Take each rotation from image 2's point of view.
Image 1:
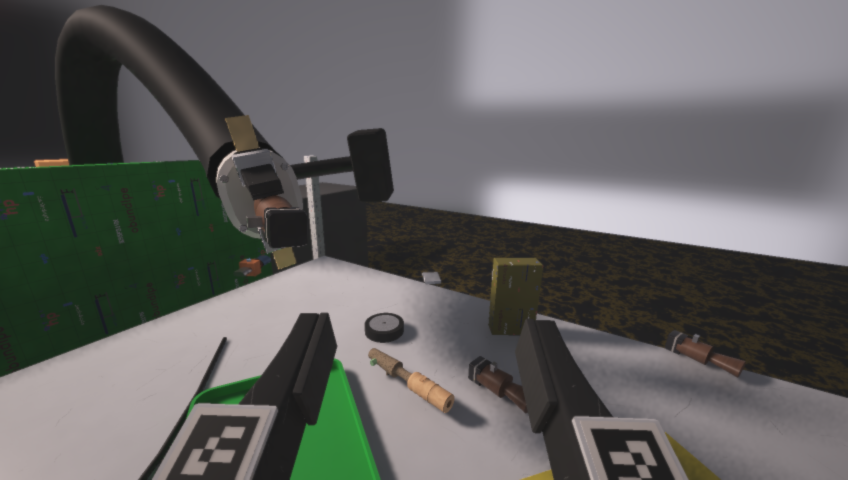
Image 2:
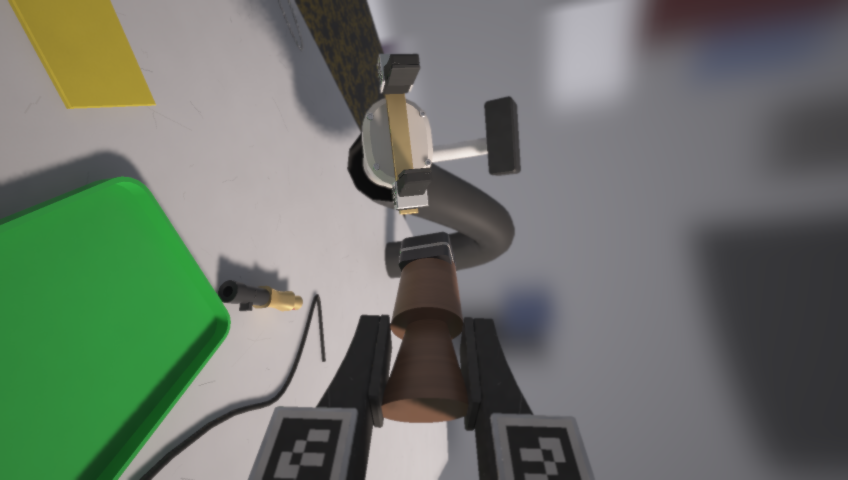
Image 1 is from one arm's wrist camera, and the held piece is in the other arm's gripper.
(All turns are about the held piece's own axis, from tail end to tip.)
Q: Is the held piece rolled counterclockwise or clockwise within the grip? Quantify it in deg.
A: counterclockwise, 15 deg
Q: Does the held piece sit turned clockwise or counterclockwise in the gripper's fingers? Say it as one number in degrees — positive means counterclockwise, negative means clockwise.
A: 15
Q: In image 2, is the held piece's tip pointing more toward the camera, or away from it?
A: away
